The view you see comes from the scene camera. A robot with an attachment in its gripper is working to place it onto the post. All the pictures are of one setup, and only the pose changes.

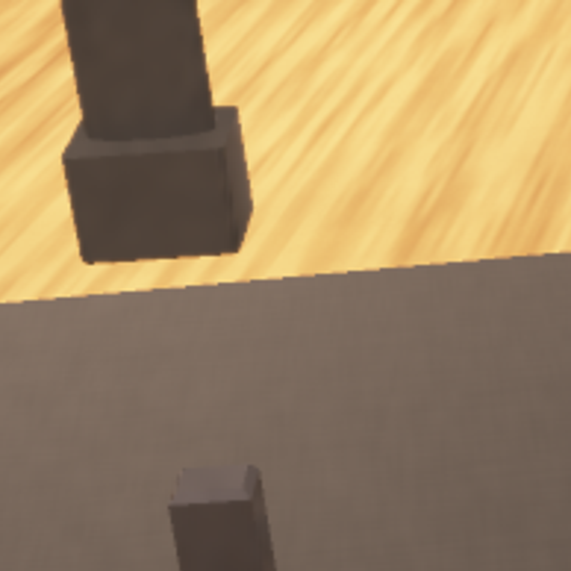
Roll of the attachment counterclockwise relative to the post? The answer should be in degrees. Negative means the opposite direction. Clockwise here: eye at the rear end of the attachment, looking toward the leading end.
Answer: 0

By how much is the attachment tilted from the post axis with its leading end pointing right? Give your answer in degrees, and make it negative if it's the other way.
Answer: 0

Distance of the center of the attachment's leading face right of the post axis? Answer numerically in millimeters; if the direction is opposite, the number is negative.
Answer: 0

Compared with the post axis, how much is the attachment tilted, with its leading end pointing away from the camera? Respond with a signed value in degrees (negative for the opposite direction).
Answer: 0

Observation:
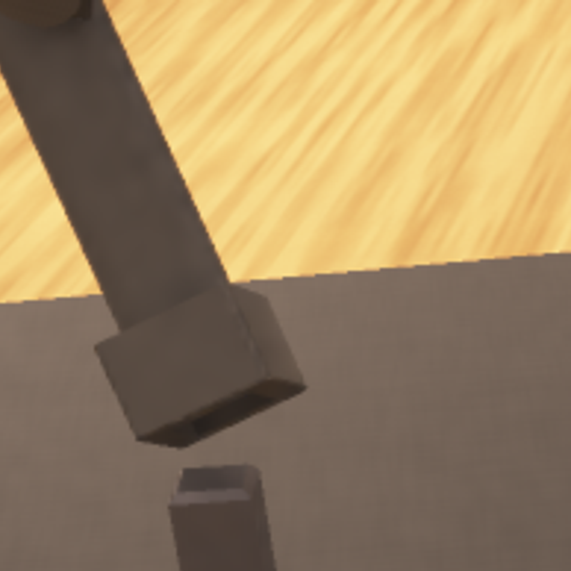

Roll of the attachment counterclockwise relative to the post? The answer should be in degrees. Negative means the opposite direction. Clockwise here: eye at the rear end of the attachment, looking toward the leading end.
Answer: -3

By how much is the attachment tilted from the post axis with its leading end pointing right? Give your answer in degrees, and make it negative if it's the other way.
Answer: 15

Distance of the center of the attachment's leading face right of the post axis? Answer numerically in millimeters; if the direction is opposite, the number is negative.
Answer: 3

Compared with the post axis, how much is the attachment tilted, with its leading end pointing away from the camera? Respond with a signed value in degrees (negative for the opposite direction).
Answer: -30

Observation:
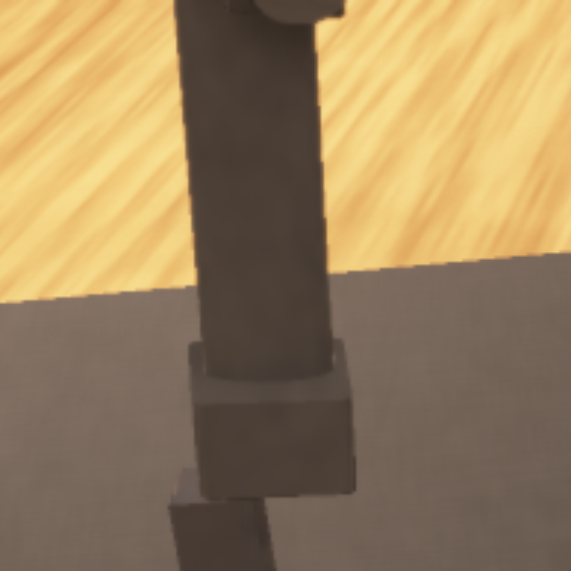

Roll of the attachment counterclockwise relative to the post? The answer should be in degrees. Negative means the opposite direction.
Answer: 7

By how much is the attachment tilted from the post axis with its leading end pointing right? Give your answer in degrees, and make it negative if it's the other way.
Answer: -5

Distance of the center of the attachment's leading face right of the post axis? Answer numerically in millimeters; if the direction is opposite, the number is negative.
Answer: 8

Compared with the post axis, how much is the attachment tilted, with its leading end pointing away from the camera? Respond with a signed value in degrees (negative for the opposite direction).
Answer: 4

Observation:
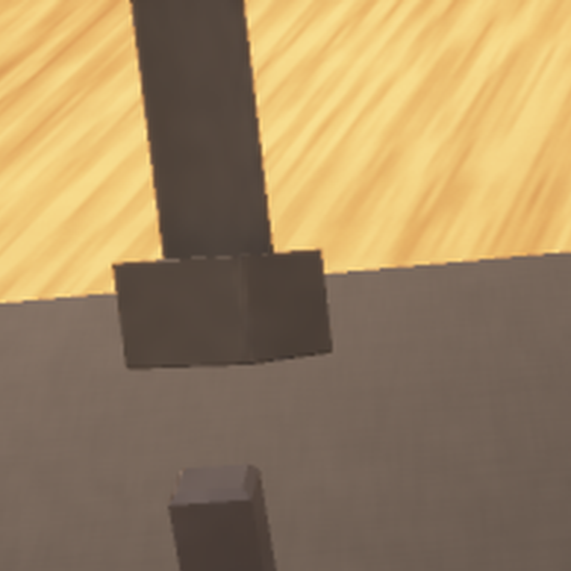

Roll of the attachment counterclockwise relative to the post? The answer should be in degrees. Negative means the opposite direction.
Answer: -27

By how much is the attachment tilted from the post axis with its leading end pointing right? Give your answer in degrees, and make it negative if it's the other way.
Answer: -3

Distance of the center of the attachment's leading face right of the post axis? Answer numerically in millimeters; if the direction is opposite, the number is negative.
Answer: 4

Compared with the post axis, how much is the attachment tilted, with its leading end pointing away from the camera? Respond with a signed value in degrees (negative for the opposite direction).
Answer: -16

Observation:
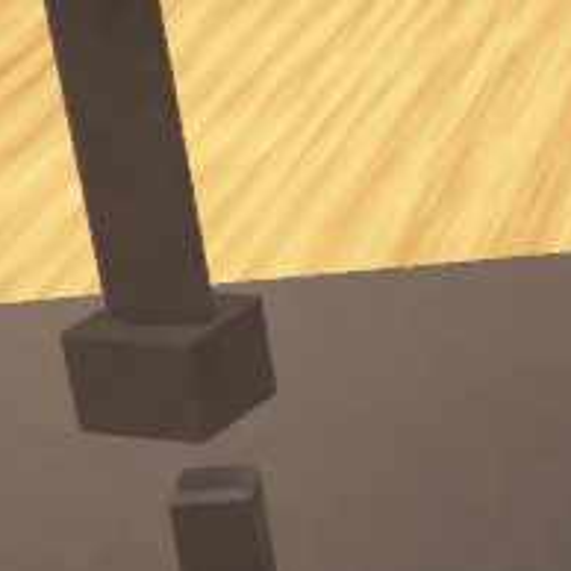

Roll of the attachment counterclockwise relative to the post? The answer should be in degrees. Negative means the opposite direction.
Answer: -25

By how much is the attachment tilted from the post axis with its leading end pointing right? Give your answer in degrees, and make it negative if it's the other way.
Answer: 0

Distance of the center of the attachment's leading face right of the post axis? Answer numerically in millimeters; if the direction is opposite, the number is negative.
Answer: -2

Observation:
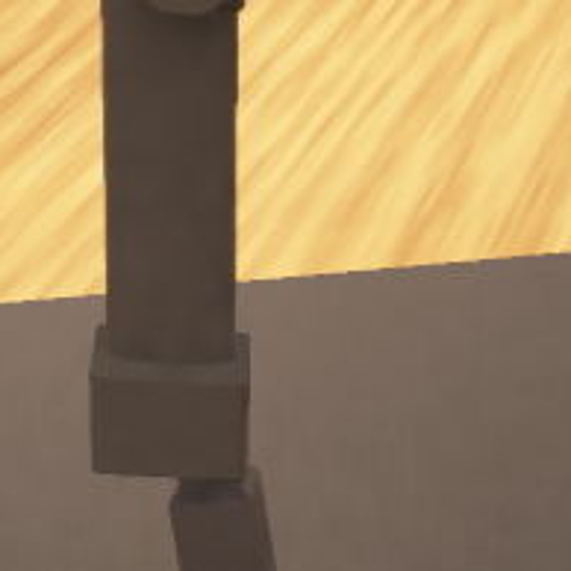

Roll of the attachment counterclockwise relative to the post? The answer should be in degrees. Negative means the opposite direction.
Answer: 4

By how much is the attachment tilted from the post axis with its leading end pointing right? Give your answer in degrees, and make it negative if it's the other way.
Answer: -9

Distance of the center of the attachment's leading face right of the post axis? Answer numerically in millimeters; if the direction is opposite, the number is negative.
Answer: -4
